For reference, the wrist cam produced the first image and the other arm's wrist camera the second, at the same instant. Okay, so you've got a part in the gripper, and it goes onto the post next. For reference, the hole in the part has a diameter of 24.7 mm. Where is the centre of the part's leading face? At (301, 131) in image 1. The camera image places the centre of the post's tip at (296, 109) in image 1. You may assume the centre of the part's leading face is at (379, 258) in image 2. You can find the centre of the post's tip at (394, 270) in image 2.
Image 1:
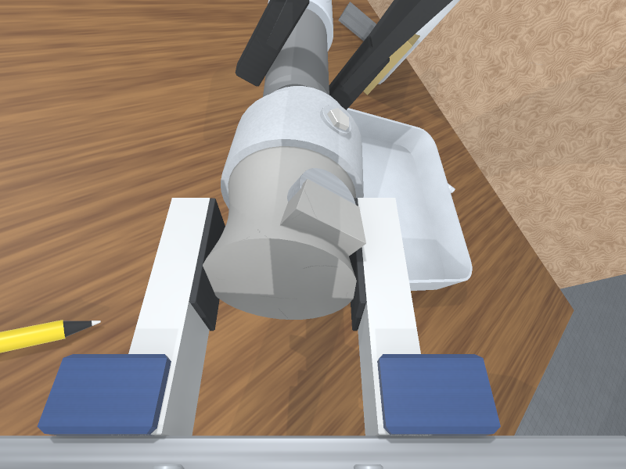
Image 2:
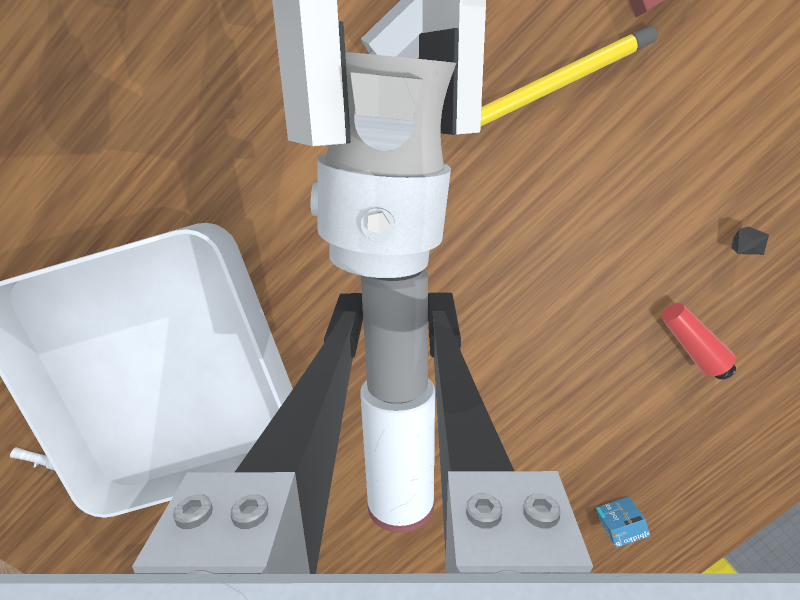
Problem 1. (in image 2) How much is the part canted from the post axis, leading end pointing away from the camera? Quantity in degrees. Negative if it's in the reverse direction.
2
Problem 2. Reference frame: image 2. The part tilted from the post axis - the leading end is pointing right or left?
left
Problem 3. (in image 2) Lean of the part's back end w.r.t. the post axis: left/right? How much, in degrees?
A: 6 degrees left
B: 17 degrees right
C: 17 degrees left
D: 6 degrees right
D
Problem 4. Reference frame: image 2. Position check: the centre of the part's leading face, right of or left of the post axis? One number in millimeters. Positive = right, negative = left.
-5.0
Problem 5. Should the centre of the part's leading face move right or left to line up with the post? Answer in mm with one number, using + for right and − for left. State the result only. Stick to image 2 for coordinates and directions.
5.0
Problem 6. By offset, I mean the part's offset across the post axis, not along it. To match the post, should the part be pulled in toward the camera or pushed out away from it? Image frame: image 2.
Pulled in
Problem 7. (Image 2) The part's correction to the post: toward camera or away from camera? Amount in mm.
Toward camera, 5.5 mm.
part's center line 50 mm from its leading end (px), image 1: (285, 244)
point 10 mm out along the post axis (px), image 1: (295, 128)
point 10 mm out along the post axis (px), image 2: (393, 242)
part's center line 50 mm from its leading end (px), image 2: (388, 103)
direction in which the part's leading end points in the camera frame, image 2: [-0.09, 0.89, 0.44]
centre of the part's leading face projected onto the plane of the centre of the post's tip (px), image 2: (379, 265)
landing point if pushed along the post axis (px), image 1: (301, 126)
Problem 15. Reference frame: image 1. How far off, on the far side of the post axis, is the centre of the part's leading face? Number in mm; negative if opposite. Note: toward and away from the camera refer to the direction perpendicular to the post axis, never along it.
7.1
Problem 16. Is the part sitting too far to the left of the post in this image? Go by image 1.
No
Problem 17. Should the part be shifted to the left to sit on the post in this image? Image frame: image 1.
Yes
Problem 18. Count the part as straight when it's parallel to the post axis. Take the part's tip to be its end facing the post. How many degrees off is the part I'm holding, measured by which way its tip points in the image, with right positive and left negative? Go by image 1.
4°
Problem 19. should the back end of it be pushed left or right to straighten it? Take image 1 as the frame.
right
